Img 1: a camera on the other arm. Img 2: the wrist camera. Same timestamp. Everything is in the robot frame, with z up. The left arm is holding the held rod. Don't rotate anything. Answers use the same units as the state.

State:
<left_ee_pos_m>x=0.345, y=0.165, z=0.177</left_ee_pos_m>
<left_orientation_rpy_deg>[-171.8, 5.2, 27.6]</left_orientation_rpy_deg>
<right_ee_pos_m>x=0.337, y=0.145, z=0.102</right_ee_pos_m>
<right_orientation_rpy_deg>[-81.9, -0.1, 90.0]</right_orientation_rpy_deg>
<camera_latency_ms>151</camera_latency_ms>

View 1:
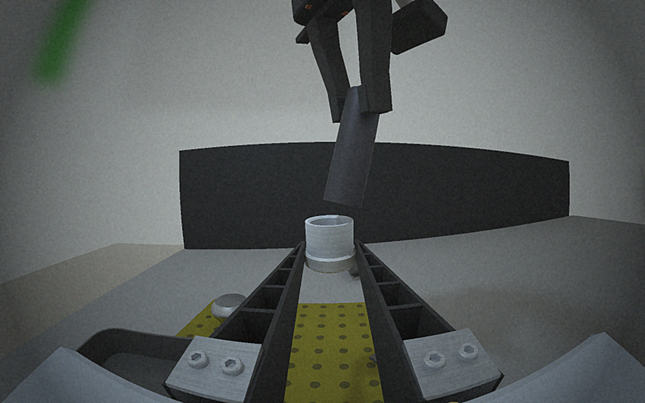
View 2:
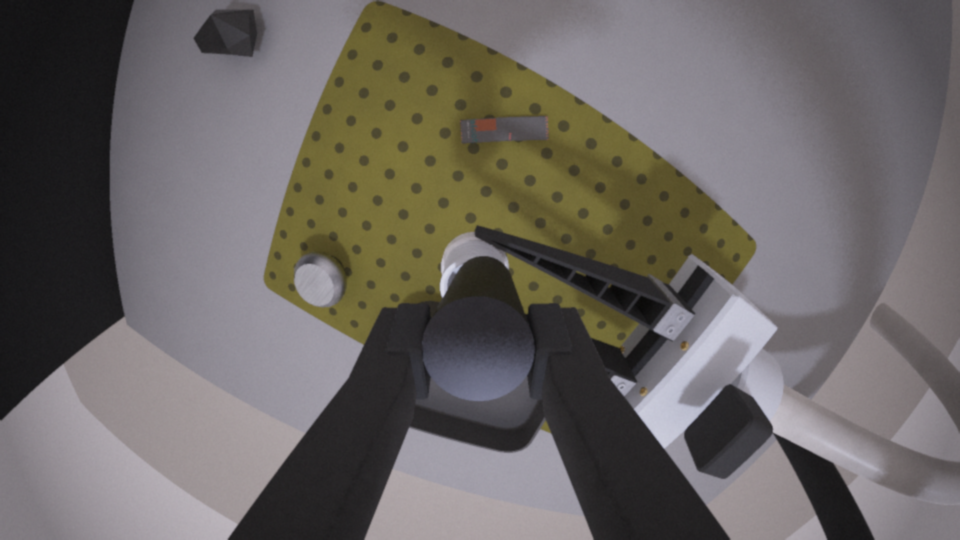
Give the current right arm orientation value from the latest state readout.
[-81.9, -0.1, 90.0]

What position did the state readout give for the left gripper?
x=0.345, y=0.165, z=0.177

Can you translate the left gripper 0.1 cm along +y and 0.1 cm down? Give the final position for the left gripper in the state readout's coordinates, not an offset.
x=0.345, y=0.166, z=0.176
